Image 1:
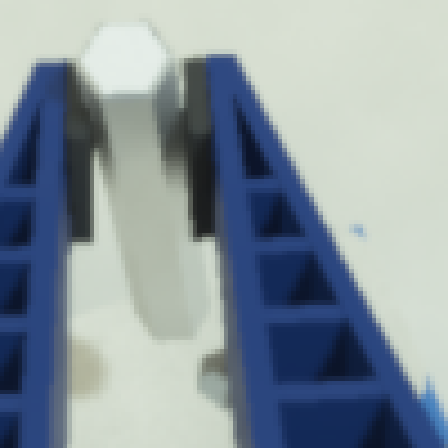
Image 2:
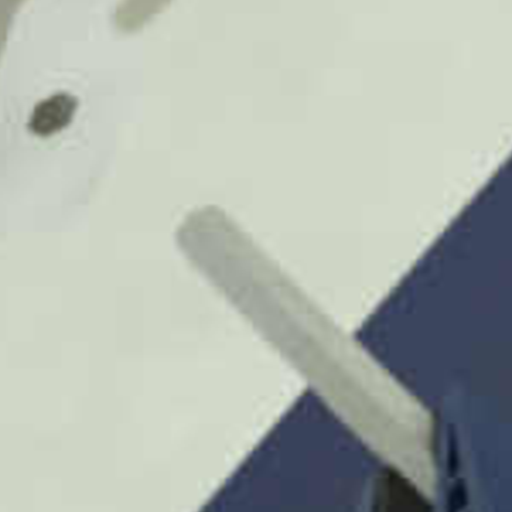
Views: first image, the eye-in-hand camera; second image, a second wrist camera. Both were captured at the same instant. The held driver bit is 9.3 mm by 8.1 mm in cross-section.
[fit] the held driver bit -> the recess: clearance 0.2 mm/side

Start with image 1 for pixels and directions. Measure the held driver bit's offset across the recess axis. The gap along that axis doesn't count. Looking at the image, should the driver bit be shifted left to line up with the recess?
No

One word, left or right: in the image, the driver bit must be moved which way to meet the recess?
right

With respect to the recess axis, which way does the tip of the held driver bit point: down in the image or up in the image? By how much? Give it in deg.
down, 3°

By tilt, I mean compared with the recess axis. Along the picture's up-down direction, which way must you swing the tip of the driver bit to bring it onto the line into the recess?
Upward

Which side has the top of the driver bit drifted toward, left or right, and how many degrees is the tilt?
Left, 3°

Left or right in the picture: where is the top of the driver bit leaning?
Left

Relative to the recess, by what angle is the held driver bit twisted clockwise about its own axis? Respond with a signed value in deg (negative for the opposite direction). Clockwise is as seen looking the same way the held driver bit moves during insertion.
+18
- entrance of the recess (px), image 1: (228, 377)
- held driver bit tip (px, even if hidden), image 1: (173, 311)
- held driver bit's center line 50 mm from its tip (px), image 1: (141, 145)
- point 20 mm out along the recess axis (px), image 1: (231, 339)
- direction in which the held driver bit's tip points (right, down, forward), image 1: [0.03, 0.57, 0.82]
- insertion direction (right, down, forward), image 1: [-0.02, 0.53, 0.85]
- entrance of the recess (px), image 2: (52, 114)
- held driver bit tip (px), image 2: (196, 226)
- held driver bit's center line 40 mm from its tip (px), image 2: (380, 411)
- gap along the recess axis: 35 mm
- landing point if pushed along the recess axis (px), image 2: (76, 77)
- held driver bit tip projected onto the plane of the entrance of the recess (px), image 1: (175, 383)
